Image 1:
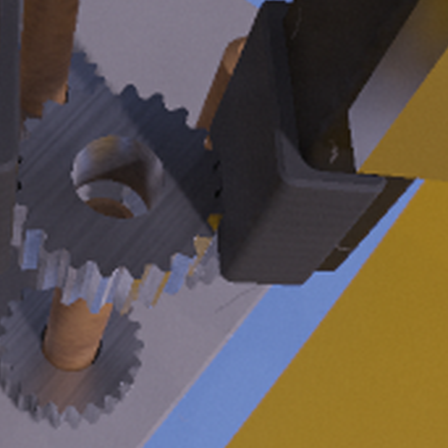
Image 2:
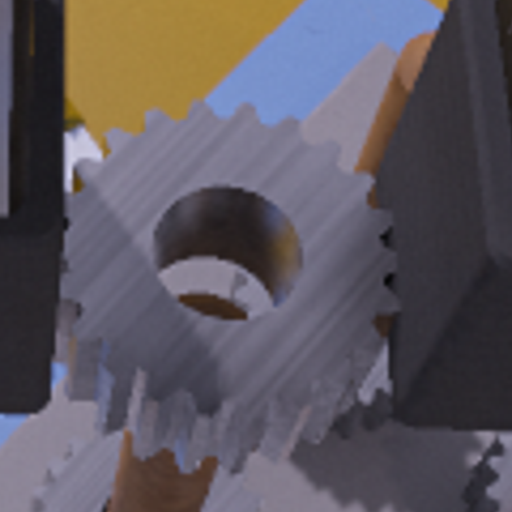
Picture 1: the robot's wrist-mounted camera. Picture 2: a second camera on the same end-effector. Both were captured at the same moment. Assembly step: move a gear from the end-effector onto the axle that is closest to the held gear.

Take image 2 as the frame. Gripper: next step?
It's lined up and straight, so slide it straight on.
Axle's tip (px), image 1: [104, 224]
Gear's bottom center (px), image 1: [107, 218]
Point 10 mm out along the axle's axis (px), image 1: [115, 187]
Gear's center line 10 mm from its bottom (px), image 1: [117, 180]
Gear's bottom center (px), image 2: [208, 319]
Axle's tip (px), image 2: [204, 335]
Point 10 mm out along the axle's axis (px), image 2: [221, 276]
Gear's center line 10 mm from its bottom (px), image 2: [226, 258]
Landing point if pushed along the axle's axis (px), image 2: [204, 332]
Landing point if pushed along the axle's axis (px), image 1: [104, 226]

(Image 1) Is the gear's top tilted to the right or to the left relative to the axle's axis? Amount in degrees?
0°
